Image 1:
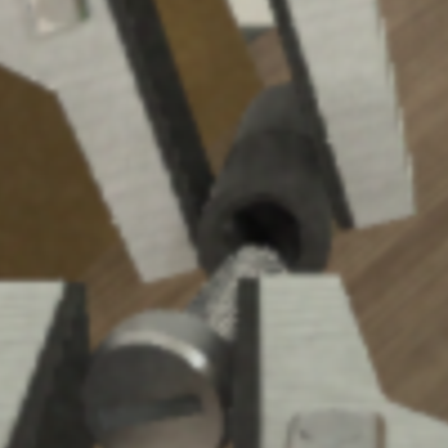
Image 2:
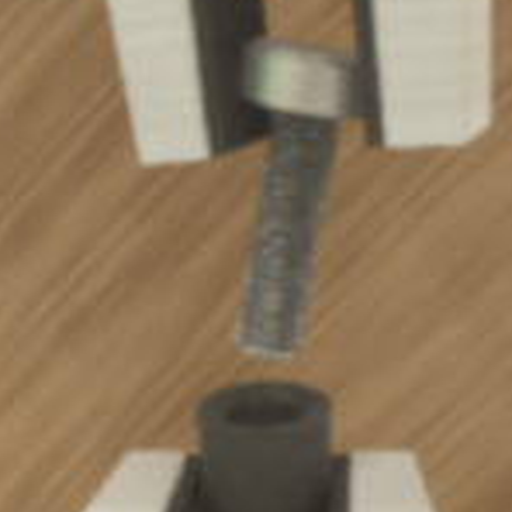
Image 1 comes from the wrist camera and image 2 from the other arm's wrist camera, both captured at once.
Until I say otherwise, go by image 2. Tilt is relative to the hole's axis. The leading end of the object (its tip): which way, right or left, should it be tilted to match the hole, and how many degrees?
Right, 10°
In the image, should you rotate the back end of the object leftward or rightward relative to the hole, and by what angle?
Leftward, 10°
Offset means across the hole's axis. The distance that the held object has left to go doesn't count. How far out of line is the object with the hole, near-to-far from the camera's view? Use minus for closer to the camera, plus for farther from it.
+1.7 mm
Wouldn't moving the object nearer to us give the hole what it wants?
Yes
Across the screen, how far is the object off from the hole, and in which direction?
0.7 mm to the right
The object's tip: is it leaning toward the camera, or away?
away
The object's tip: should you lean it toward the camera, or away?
toward
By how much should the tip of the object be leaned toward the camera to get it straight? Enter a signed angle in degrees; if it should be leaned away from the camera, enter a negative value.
4°
